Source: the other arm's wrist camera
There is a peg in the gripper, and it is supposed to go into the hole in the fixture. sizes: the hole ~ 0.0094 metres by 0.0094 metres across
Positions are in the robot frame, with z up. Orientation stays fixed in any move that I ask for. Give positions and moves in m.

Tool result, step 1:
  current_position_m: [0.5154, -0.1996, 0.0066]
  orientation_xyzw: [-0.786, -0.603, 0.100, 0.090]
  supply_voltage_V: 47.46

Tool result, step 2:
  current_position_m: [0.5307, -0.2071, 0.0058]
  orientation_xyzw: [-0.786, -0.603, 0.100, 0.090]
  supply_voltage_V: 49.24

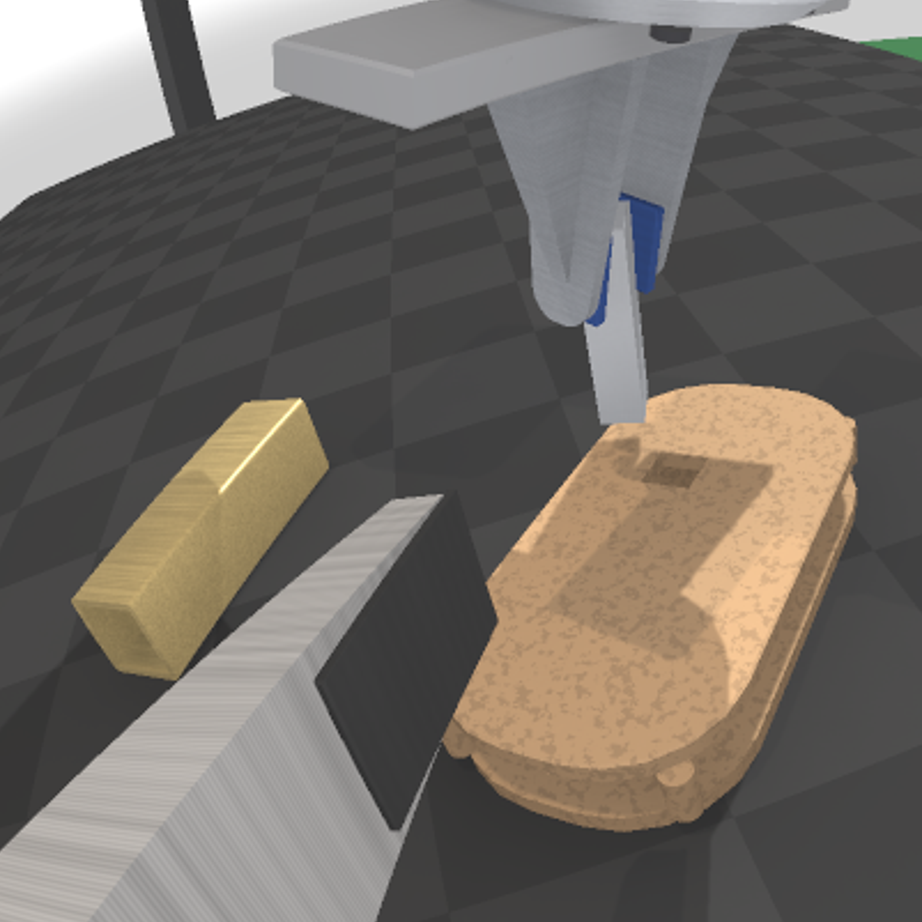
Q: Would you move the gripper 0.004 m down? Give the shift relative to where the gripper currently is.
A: [0.0000, 0.0000, -0.0040]
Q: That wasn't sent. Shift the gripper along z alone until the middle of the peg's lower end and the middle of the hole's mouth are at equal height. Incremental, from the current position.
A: [0.0000, 0.0000, -0.0063]
